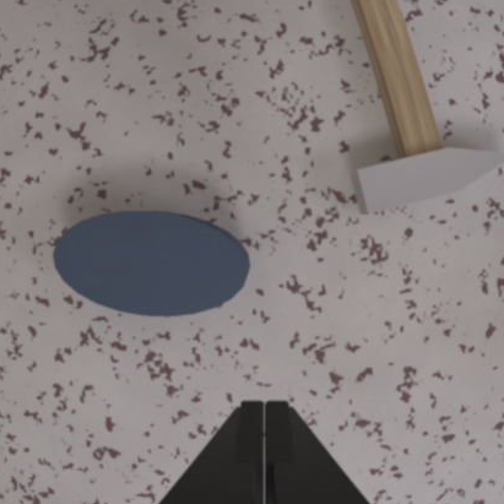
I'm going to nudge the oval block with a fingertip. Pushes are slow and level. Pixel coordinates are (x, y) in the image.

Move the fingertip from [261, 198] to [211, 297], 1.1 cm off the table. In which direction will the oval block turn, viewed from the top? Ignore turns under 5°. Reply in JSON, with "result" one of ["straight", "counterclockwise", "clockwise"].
{"result": "clockwise"}
